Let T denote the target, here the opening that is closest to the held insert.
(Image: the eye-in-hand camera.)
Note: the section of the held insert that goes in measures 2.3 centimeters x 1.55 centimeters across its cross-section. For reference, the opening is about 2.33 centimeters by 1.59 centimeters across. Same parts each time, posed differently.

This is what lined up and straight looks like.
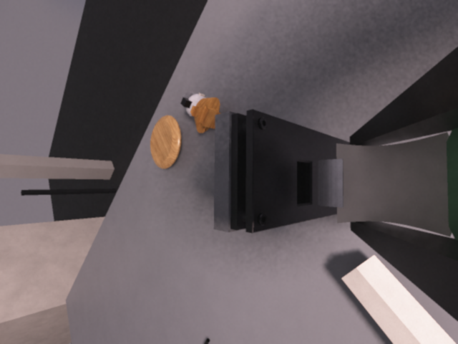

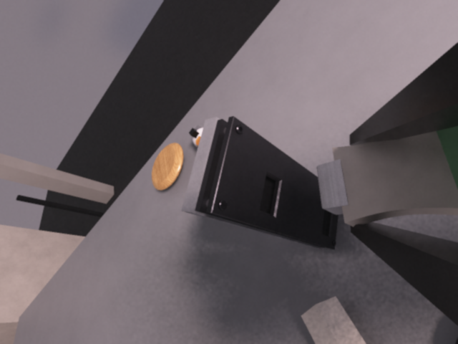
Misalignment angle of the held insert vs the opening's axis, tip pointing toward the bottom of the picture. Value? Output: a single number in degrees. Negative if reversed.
14
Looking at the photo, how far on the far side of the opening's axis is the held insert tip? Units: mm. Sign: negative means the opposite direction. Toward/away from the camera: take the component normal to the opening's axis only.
-3
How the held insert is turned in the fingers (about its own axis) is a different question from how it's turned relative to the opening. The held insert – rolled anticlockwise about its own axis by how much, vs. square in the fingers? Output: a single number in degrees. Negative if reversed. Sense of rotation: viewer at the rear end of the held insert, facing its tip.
-16
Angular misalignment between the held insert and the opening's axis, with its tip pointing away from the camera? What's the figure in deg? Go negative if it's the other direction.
-3
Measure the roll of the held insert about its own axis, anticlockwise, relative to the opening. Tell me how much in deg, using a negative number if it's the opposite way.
1
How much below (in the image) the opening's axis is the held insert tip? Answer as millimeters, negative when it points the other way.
-4
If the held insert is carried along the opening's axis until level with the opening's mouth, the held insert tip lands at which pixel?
[268, 188]
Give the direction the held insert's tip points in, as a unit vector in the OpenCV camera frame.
[-0.74, 0.25, 0.63]
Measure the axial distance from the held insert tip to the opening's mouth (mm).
36 mm

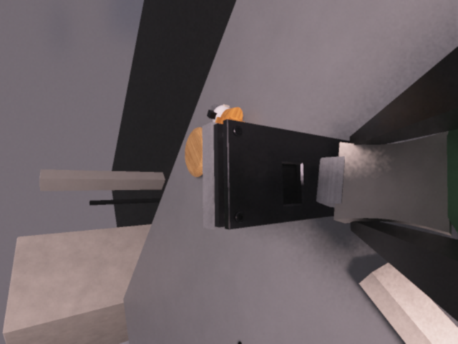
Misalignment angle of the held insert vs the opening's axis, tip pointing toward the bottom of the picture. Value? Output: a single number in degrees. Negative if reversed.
-3
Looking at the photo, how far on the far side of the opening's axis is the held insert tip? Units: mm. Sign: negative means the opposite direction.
3
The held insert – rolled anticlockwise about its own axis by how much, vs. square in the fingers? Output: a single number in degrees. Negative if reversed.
-13
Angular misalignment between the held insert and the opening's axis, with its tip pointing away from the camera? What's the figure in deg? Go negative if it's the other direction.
-11
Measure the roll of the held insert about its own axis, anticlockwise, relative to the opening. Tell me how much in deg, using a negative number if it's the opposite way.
-13
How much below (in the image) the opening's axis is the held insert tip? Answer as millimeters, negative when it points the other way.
0
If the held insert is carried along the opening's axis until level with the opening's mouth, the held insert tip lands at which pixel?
[296, 183]
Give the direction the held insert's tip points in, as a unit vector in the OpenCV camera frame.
[-0.71, 0.02, 0.70]
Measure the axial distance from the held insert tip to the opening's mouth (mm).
18 mm

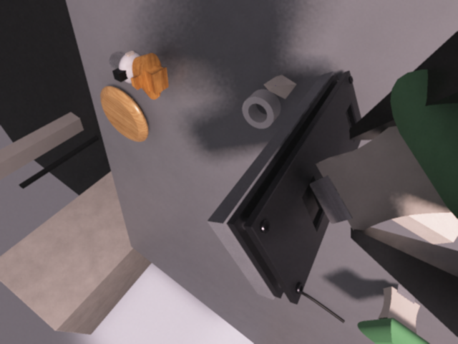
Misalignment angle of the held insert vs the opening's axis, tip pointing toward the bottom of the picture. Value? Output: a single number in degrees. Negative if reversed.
19
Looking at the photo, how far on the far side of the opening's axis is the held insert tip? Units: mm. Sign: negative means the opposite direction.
3
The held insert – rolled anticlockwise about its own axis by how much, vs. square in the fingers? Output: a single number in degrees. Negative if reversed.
18
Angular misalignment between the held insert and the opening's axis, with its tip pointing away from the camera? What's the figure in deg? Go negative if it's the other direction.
15
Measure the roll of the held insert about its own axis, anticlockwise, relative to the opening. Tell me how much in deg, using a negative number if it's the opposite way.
-25
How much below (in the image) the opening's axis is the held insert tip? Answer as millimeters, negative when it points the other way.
-3
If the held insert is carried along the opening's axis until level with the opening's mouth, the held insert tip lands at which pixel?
[317, 198]
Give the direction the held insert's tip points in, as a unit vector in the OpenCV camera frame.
[-0.50, 0.39, 0.77]
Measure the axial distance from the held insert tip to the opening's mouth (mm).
5 mm

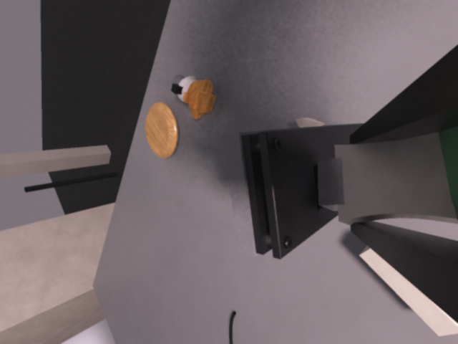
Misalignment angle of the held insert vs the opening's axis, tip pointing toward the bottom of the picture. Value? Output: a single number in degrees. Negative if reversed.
8
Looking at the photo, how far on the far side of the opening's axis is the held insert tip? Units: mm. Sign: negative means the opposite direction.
-2
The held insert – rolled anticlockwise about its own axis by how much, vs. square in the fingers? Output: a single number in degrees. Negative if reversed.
-14
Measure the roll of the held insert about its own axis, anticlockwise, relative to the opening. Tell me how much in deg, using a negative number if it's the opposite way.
-26
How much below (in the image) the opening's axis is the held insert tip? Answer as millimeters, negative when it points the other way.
0
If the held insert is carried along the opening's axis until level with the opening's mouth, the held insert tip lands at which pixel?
[321, 186]
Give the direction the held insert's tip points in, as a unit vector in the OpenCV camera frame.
[-0.71, 0.16, 0.69]
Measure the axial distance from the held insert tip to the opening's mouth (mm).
2 mm

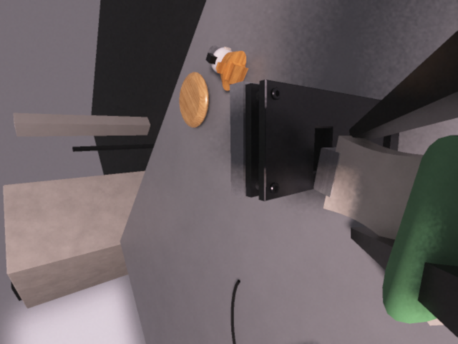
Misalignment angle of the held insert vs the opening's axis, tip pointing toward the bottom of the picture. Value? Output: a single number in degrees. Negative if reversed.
-12
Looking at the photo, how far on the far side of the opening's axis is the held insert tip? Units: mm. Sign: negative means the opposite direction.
0
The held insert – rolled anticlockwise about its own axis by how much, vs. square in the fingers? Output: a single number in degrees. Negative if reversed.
5
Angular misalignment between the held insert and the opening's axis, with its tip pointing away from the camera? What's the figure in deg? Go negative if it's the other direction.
12
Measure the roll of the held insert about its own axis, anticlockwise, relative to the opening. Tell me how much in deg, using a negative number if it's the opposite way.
0
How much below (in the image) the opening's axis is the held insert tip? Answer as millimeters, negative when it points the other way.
10
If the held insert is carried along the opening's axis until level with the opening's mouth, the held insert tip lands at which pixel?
[321, 166]
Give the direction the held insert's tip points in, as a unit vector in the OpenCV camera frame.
[-0.41, -0.31, 0.86]
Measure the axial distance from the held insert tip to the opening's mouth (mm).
4 mm

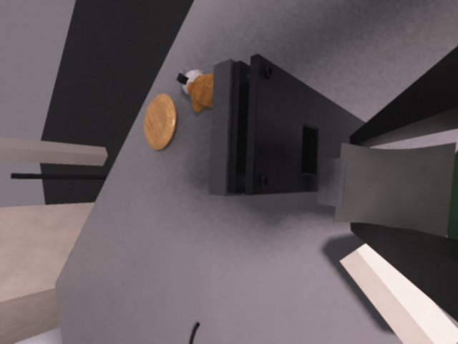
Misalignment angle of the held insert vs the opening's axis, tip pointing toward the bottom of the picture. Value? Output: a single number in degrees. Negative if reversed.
-3
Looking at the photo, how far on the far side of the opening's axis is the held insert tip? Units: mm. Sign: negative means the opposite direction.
9
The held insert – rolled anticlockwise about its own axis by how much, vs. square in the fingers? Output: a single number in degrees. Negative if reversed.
0
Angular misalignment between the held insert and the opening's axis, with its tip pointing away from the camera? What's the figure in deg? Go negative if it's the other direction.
-1
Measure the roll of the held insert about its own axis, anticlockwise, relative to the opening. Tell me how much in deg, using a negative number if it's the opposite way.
0
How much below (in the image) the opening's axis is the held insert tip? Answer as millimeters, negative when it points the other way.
16
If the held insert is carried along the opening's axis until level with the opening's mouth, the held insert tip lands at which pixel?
[317, 180]
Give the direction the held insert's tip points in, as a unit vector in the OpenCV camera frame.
[-0.74, -0.08, 0.67]
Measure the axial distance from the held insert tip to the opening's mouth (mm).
4 mm

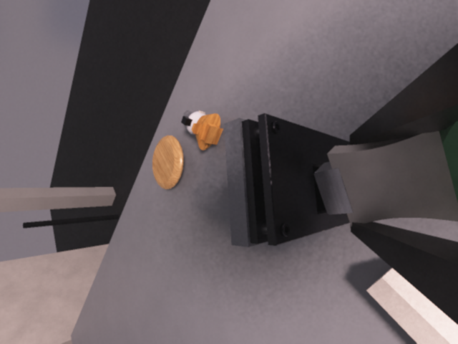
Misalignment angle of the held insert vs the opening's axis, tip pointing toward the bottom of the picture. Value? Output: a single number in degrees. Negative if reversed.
4
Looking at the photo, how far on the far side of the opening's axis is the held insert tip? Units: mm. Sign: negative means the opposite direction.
0
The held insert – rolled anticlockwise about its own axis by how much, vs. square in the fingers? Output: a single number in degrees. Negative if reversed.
22
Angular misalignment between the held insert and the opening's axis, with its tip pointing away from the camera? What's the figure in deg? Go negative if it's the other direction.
-3
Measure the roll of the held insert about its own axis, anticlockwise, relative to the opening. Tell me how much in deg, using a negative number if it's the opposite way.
23
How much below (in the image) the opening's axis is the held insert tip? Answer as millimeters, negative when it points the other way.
0
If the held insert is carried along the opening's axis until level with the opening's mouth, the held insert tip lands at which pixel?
[322, 188]
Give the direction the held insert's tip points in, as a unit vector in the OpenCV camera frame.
[-0.73, 0.19, 0.65]
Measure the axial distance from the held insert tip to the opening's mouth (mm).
1 mm
